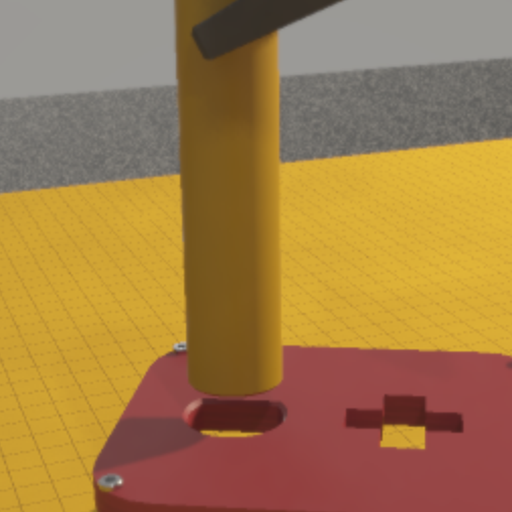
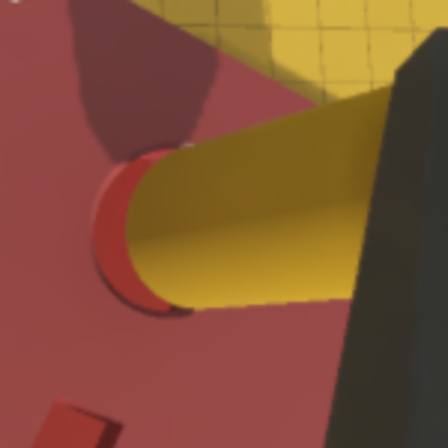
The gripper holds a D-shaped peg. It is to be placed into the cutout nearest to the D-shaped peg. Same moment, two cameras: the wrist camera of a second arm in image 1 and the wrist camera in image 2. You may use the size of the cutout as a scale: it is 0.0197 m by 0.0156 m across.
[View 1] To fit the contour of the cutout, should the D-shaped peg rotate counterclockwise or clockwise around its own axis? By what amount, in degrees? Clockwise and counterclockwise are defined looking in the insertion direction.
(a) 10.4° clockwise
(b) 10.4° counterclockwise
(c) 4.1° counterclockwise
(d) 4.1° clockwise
d

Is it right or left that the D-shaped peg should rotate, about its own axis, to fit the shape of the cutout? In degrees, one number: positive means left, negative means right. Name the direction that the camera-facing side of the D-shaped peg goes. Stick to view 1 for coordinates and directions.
4.1

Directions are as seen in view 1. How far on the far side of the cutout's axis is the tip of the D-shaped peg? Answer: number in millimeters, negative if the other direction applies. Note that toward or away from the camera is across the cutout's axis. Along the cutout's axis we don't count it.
0.8

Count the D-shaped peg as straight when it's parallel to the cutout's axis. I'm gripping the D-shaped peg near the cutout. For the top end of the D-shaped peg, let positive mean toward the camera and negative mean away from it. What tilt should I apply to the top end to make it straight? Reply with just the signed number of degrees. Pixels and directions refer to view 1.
3.8

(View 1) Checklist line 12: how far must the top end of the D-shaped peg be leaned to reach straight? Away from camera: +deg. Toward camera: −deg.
-3.8°

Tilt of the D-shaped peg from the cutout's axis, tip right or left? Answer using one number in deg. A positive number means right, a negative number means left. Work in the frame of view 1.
-0.5
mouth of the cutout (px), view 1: (235, 413)
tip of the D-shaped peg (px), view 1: (235, 381)
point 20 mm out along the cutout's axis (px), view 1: (232, 322)
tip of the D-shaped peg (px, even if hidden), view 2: (200, 225)
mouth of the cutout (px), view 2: (175, 228)
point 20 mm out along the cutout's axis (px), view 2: (237, 209)
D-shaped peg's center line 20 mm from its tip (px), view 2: (277, 210)
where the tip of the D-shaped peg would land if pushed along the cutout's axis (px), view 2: (180, 231)
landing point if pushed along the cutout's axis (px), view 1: (236, 411)
